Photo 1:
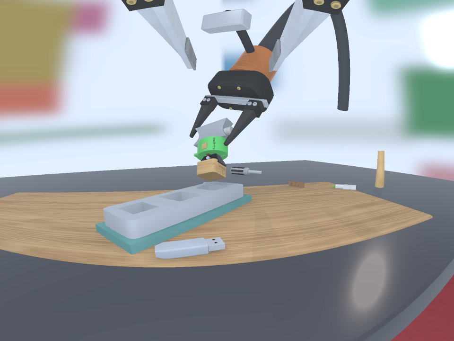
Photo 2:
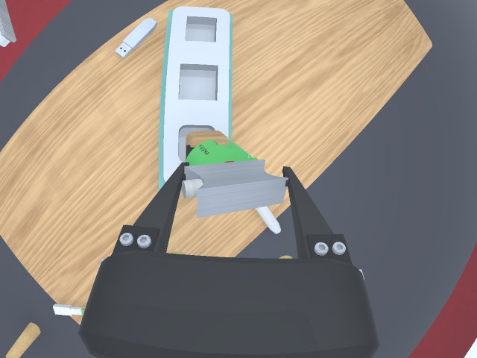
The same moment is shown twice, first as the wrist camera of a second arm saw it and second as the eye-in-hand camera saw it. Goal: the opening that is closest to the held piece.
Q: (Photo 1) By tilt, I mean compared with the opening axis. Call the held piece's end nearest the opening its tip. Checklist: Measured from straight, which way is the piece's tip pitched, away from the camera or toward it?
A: The tip is pitched 27.8° toward the camera.

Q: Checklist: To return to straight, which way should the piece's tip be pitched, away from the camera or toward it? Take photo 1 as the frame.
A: The tip should be pitched 27.8° away from the camera.

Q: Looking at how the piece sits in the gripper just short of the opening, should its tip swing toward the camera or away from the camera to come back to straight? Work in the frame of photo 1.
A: Its tip should swing 27.8° away from the camera.

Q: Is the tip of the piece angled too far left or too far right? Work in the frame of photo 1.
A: Too far left

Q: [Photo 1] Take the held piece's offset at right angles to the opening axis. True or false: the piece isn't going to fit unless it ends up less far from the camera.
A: True

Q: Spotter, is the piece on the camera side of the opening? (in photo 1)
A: No
